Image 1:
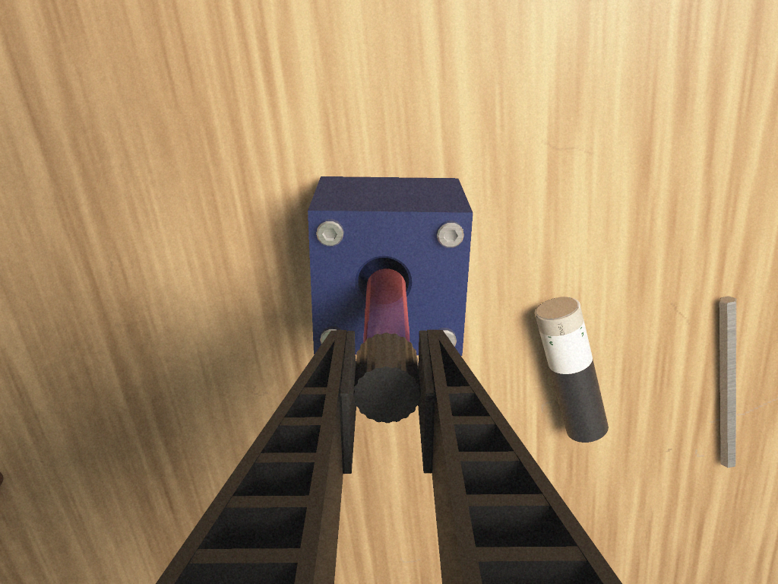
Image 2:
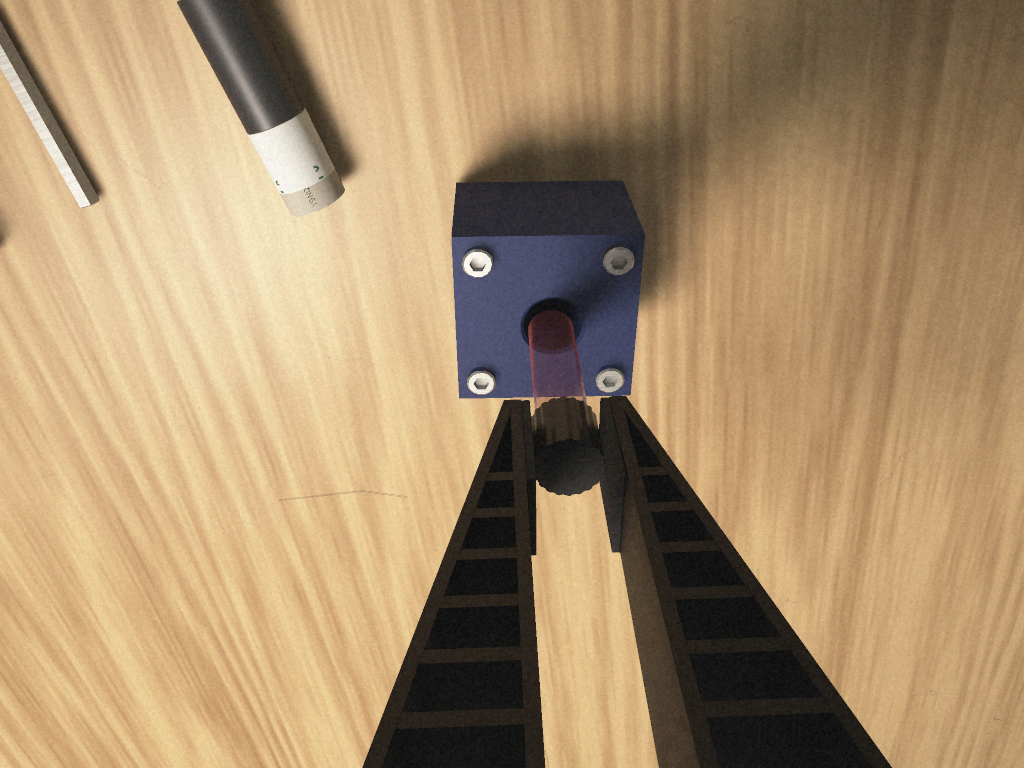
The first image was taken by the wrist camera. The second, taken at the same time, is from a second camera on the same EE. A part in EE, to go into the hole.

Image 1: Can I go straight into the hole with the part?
Yes. It's lined up and straight, so push it straight in.
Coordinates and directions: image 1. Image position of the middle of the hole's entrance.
(383, 282)
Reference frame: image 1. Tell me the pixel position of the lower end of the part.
(386, 285)
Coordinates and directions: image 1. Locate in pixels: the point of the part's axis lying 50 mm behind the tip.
(387, 394)
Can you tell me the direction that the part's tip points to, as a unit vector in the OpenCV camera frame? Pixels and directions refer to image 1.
[-0.01, -0.42, 0.91]
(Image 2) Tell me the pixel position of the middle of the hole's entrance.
(553, 326)
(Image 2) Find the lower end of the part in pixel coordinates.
(550, 328)
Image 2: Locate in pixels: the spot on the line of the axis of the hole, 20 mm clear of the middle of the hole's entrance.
(559, 373)
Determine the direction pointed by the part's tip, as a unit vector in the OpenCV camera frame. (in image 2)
[-0.02, -0.54, 0.84]
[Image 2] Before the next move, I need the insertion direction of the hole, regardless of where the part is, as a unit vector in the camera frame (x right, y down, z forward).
[-0.03, -0.55, 0.84]
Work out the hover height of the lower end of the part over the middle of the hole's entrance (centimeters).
0.12 cm
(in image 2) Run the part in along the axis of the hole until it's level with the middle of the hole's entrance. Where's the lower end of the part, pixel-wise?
(550, 325)
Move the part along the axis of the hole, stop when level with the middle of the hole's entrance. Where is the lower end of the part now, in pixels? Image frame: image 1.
(386, 283)
